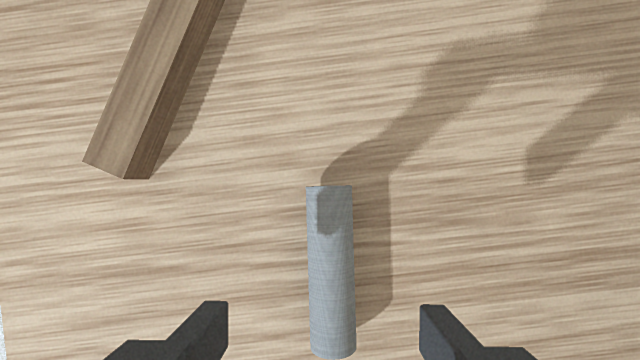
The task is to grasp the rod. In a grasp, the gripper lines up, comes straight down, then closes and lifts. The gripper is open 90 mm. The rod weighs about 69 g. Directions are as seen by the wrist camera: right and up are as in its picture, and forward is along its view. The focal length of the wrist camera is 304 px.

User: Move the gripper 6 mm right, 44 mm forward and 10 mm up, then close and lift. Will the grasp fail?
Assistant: Yes.

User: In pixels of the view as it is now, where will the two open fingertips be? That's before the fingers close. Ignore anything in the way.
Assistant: (259, 274) and (404, 277)
